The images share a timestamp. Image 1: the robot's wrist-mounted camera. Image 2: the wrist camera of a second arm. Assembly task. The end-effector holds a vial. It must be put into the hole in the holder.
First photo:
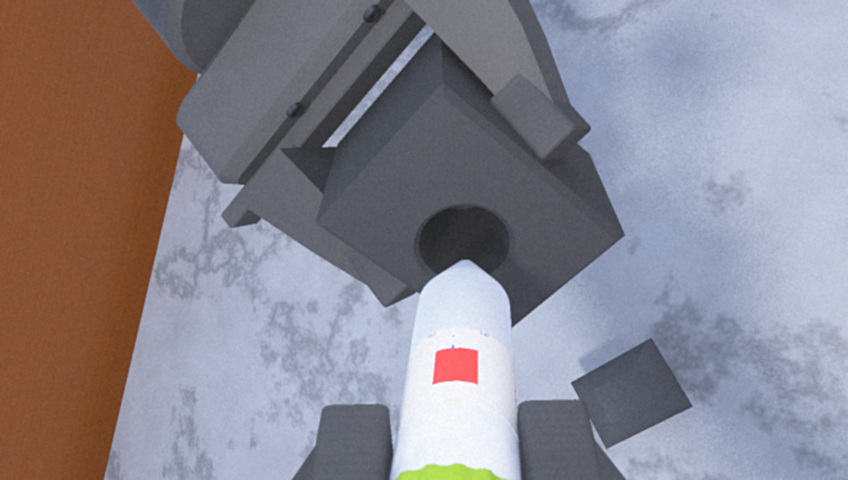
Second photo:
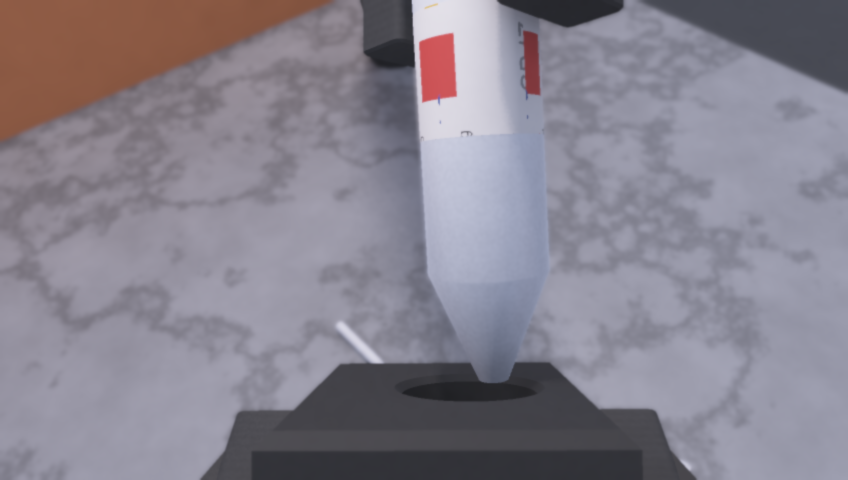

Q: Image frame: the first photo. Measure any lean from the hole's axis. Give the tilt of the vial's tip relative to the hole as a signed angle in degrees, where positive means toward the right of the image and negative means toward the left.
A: +3°
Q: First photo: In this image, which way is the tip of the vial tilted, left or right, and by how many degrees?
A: Right, 3 degrees
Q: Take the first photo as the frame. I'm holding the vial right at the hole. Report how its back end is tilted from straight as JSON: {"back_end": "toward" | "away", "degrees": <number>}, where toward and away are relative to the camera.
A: {"back_end": "toward", "degrees": 7}
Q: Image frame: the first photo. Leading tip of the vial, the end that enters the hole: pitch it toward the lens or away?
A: Toward the lens
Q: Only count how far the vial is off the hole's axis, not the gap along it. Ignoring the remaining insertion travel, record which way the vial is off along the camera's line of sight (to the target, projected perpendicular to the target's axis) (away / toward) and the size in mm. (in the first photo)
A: Away, 6.3 mm
